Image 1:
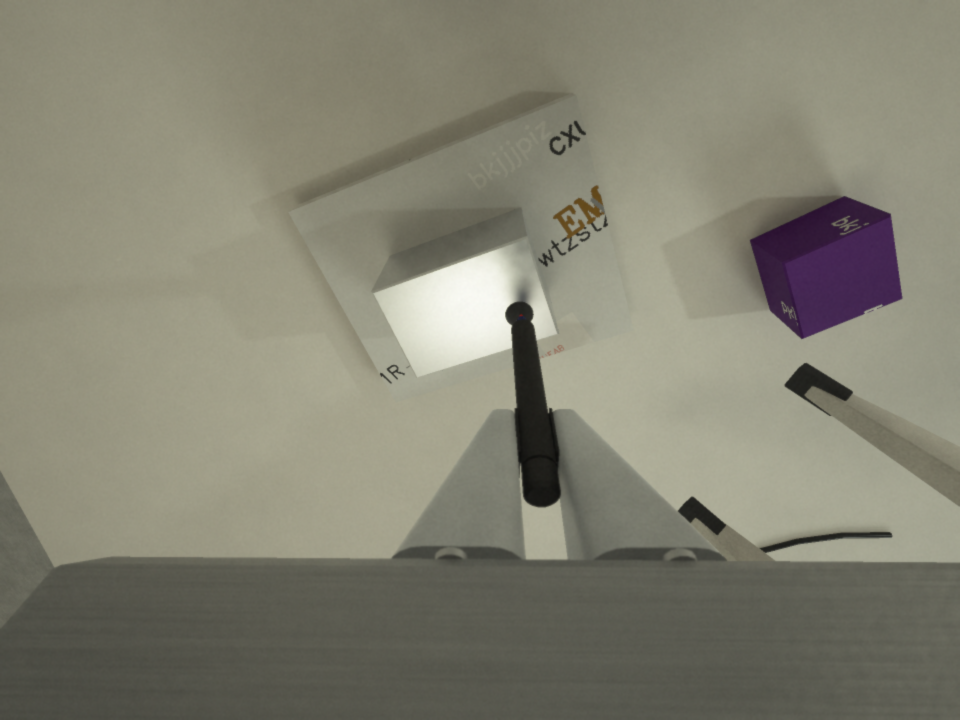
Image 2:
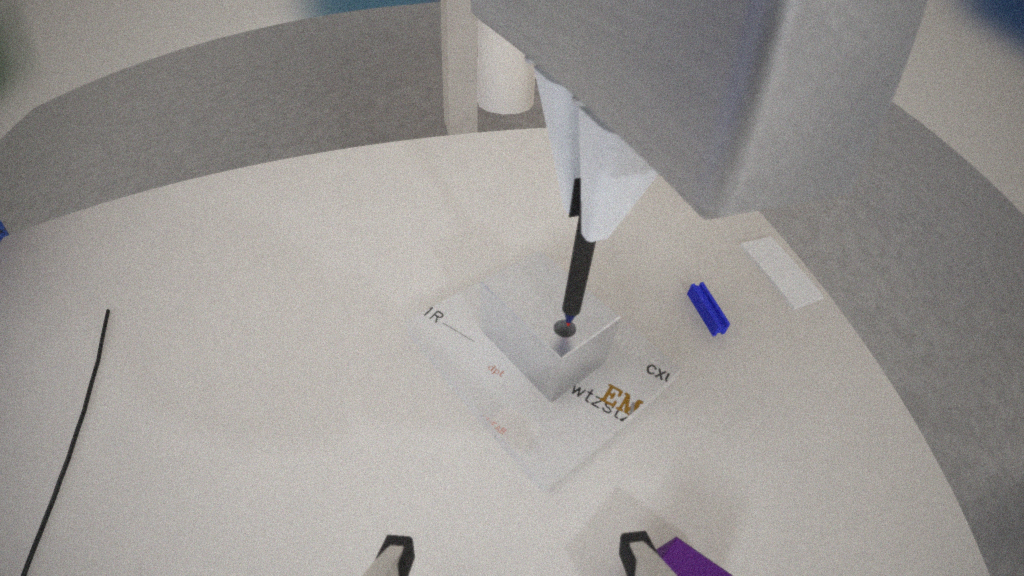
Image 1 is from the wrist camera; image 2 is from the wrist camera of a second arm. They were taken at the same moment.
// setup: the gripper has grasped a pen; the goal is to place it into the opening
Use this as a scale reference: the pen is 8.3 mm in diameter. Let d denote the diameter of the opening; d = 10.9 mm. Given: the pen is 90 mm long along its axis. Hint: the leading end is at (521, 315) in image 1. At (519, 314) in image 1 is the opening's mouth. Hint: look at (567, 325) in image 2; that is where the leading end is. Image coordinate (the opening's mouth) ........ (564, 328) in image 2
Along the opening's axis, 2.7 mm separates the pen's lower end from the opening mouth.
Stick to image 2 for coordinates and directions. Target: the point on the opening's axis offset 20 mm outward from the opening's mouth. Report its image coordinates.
(570, 299)

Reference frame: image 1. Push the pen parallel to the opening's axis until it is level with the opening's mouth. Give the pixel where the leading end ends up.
(520, 312)

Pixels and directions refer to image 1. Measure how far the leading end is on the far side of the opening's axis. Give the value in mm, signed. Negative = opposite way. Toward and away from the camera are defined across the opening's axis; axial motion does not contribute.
-0.9

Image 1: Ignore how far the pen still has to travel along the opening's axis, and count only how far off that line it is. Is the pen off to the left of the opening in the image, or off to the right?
It's off to the right.

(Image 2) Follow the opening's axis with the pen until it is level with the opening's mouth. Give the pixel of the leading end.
(567, 328)

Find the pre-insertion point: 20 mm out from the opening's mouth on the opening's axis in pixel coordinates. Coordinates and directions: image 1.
(522, 340)

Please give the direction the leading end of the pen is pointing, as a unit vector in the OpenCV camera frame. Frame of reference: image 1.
[0.02, -0.52, 0.86]

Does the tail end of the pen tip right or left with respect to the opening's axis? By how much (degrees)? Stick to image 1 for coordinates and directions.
0.0 degrees

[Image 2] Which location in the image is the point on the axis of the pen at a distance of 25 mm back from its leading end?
(575, 288)

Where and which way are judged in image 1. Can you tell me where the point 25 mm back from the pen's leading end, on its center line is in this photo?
(525, 348)
